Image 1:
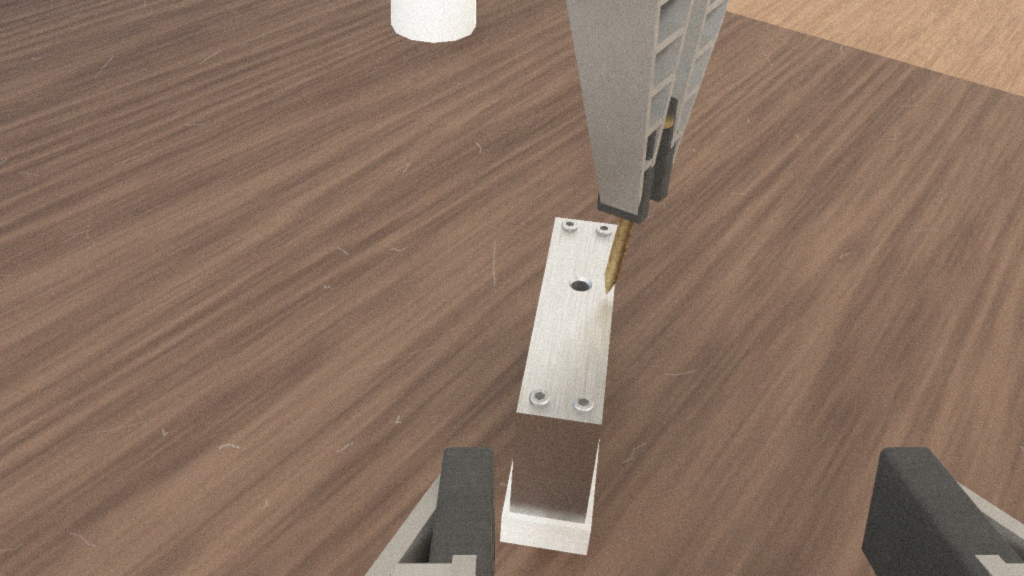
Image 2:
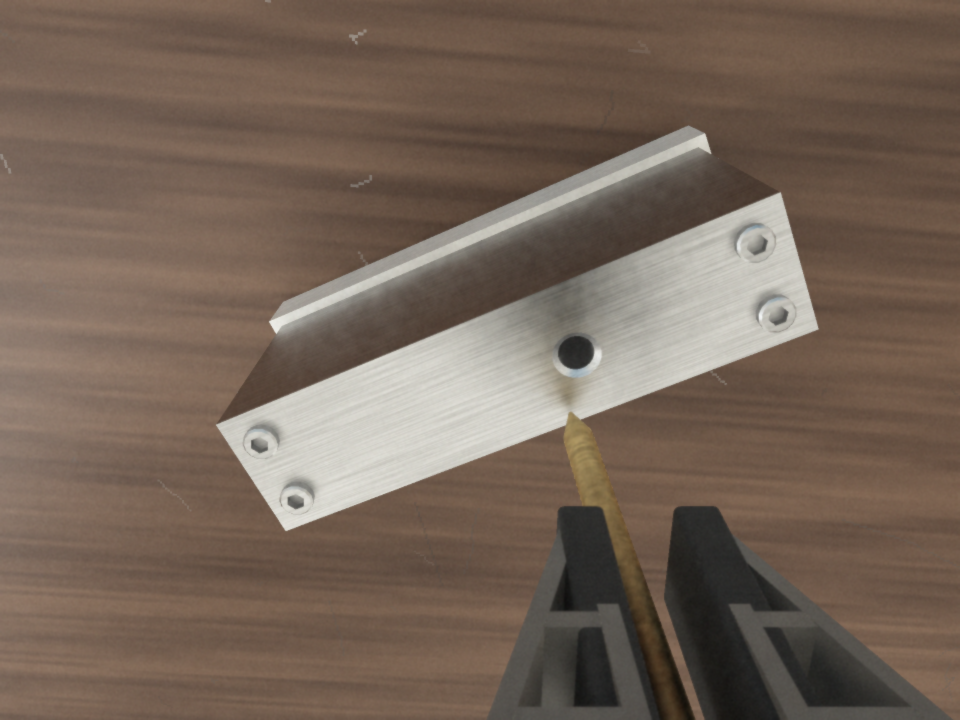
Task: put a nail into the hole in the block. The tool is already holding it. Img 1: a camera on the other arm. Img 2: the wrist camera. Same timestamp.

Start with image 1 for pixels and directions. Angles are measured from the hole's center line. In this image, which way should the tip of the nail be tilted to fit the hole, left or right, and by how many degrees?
Right, 5.3 degrees

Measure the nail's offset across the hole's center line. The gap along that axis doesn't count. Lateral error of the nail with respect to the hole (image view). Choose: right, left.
Right

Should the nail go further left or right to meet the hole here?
left

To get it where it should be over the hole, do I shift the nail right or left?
left

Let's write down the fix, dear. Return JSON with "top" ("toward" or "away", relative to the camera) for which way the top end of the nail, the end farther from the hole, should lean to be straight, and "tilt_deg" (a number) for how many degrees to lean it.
{"top": "toward", "tilt_deg": 1.9}

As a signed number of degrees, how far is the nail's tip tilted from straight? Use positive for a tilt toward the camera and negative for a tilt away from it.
+1.9°

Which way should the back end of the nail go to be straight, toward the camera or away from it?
Toward the camera, by 1.9°.

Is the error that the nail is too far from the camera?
No

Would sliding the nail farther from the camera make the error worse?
No

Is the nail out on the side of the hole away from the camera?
No
